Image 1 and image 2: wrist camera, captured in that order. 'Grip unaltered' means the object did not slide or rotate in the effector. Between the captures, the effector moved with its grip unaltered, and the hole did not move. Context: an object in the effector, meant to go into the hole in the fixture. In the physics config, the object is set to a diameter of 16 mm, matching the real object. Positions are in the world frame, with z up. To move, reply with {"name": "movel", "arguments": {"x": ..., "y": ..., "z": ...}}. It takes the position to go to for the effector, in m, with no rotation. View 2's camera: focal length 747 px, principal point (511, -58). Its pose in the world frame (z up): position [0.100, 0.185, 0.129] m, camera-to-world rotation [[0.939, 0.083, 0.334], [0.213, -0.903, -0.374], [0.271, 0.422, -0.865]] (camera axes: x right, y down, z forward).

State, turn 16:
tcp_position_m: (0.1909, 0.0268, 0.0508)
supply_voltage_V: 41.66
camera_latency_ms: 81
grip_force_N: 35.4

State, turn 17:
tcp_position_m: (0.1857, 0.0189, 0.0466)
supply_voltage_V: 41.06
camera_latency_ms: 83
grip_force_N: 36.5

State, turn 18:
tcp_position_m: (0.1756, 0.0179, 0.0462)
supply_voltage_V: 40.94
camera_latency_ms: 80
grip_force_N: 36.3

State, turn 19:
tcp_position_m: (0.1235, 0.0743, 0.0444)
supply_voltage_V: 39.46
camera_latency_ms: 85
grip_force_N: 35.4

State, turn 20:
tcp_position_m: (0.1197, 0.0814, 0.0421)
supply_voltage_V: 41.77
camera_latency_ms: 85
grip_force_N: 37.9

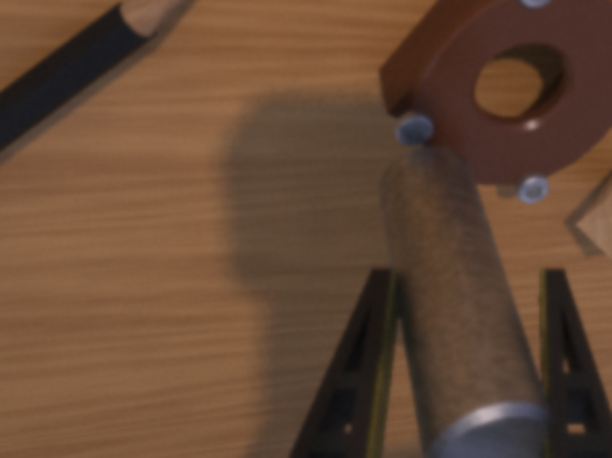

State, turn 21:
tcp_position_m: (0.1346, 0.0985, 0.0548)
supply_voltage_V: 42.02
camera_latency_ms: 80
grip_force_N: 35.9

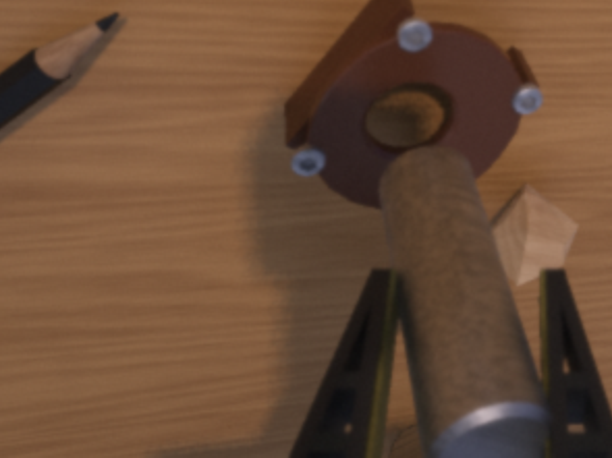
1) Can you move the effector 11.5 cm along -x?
{"name": "movel", "arguments": {"x": 0.0196, "y": 0.0985, "z": 0.0548}}
